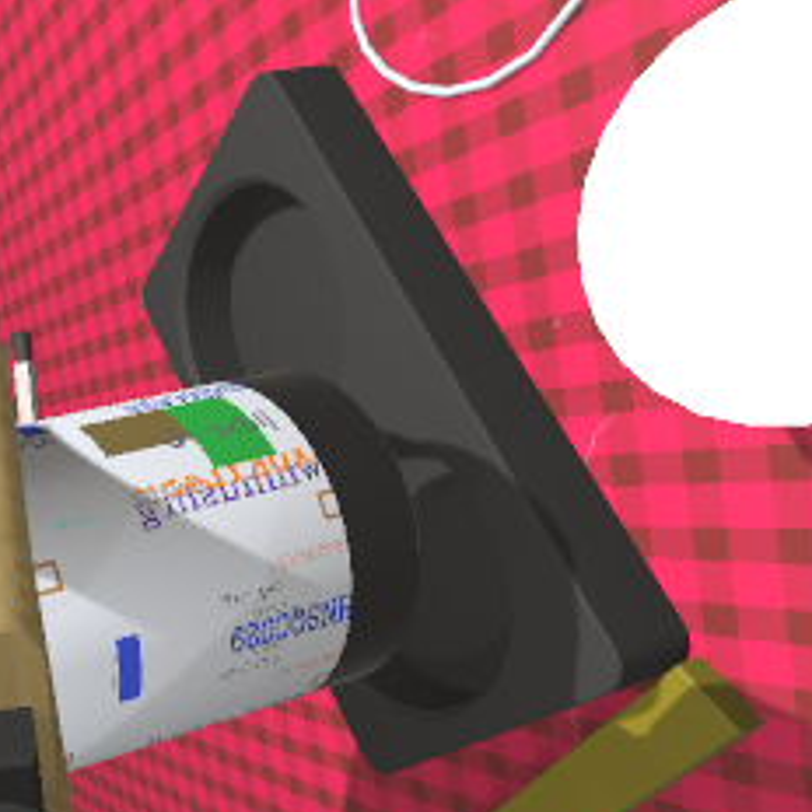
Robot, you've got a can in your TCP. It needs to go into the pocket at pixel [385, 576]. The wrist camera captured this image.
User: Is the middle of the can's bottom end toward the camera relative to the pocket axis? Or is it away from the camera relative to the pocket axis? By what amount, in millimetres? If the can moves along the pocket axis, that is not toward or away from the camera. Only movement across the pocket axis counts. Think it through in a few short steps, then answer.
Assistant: Leading end at [308, 525], pocket at [385, 576]
Gap along the axis ≈ 37.8 mm
Pushed straight in, it lands at [451, 485]
Its miss has a component of 91.0 px toward the camera
Scale that way ≈ 3.11 px/mm
Offset = 91.0 / 3.11 = 29.3 mm
Final answer: 29.3 mm toward
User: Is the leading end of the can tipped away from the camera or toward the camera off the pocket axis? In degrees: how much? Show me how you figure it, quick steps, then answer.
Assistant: If it were straight, the can would be seen about 54° from end-on
It's seen about 54° from end-on
Its tail end leans 54 - 54 = 0°
Final answer: 0 deg
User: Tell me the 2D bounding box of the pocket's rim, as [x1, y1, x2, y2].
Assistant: [294, 437, 504, 711]
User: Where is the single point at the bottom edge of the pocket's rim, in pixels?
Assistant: [430, 712]
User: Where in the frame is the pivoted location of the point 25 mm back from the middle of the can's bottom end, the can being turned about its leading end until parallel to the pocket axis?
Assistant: [205, 554]
